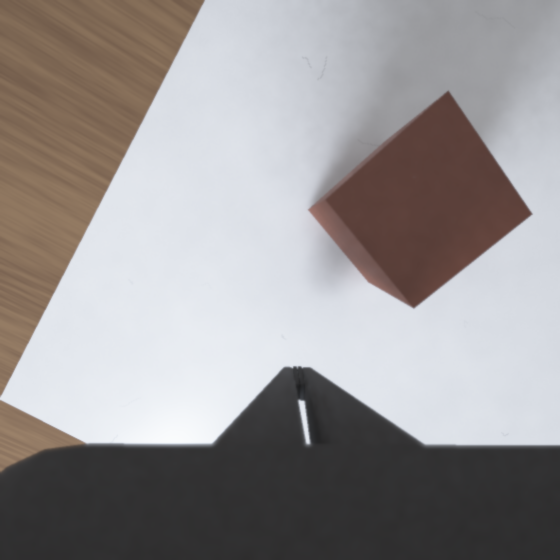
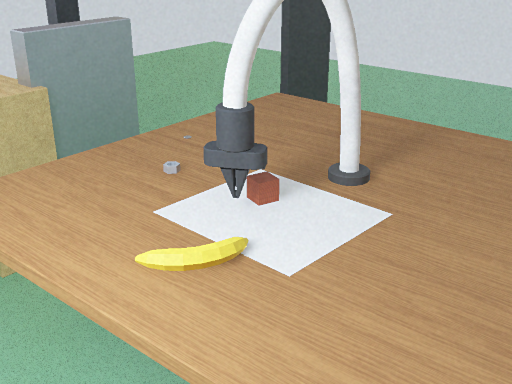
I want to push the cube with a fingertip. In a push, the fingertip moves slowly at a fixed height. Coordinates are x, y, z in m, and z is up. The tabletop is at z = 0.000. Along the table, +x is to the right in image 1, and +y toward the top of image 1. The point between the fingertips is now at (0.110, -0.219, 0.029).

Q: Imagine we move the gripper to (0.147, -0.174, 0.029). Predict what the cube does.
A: It slides, and turns counterclockwise by about 20° (seen from above).

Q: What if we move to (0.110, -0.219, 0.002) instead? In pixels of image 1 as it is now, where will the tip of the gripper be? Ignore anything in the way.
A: (292, 346)
